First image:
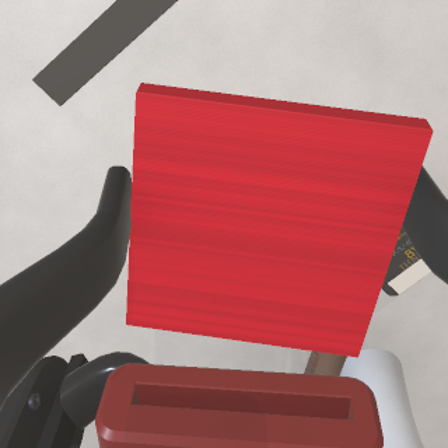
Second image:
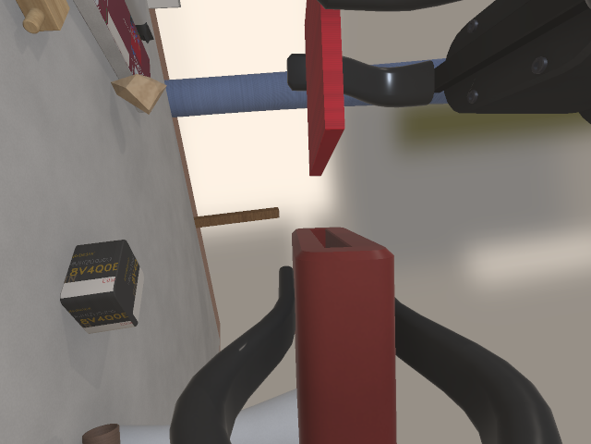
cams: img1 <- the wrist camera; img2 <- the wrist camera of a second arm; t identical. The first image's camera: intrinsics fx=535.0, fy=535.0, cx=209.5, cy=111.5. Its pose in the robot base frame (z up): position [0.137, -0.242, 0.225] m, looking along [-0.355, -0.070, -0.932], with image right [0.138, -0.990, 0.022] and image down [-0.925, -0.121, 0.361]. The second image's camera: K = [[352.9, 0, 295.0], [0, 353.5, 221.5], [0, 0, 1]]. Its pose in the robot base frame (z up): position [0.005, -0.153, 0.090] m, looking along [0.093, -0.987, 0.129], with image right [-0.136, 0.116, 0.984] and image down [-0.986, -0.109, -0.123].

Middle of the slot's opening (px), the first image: x=241, y=400
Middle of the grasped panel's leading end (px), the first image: x=241, y=333
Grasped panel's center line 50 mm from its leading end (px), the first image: x=271, y=171
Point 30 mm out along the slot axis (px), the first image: x=241, y=322
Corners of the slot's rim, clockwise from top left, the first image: x=136, y=382, x=350, y=397, x=354, y=419, x=131, y=403
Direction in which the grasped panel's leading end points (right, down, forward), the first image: [-0.10, 0.89, 0.45]
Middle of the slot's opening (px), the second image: x=325, y=235
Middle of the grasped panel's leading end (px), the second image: x=322, y=158
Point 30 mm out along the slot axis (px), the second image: x=322, y=145
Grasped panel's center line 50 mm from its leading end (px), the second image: x=317, y=15
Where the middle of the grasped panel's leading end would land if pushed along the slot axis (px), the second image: x=324, y=235
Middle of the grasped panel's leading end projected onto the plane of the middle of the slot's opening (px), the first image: x=241, y=399
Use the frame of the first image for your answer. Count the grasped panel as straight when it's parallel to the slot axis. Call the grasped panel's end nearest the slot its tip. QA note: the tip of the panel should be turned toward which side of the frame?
Right
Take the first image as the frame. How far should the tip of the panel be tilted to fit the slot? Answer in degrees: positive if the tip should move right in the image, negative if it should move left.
+7.2°
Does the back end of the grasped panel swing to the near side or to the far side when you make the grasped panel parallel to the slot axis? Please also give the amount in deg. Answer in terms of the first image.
Far side, 0.4°
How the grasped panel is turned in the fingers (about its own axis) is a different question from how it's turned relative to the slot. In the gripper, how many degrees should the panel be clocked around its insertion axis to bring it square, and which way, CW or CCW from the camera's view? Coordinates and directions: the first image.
6.3° CCW
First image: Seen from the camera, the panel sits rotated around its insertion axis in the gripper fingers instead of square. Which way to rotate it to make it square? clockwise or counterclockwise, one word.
counterclockwise
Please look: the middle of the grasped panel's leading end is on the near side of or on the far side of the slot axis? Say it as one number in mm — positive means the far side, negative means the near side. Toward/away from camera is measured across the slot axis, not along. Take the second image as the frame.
0
